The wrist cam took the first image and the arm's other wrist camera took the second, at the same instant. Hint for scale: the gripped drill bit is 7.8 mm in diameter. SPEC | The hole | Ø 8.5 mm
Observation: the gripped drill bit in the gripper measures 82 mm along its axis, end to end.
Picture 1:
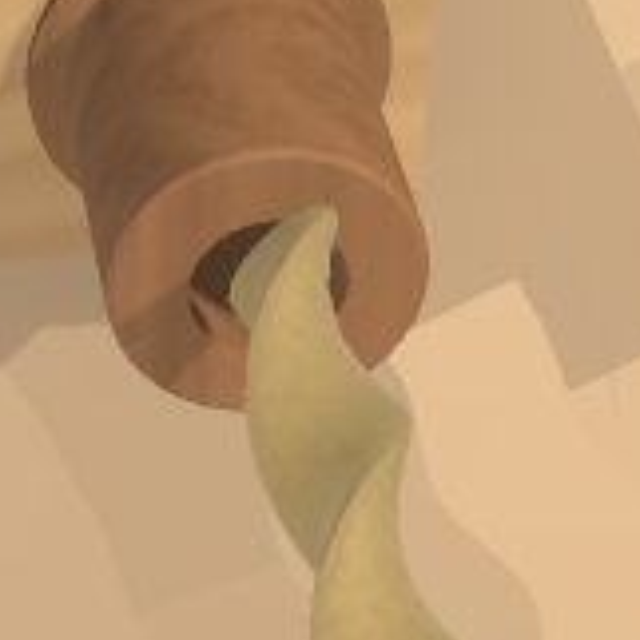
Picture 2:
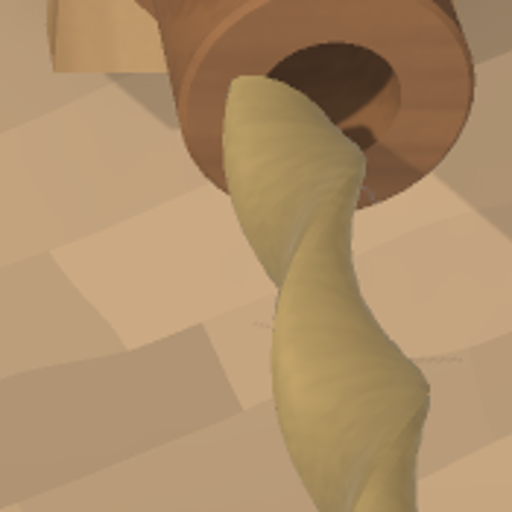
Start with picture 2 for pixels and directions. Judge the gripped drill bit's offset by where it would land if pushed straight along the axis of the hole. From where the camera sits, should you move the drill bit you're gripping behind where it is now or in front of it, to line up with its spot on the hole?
Behind
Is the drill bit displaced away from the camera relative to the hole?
No
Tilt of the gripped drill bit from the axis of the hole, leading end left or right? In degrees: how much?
1 deg right
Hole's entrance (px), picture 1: (268, 287)
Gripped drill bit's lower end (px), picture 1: (283, 259)
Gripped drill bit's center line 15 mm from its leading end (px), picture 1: (331, 433)
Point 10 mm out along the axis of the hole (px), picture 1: (299, 401)
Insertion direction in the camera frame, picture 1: [0.00, -0.59, 0.81]
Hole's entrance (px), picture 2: (327, 103)
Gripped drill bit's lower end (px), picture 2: (282, 113)
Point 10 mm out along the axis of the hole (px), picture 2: (357, 205)
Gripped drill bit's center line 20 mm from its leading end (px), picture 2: (336, 335)
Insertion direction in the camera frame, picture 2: [0.00, -0.59, 0.81]
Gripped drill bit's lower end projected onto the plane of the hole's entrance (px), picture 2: (278, 98)
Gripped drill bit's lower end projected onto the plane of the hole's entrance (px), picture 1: (278, 241)
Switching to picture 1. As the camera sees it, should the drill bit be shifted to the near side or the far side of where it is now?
the far side
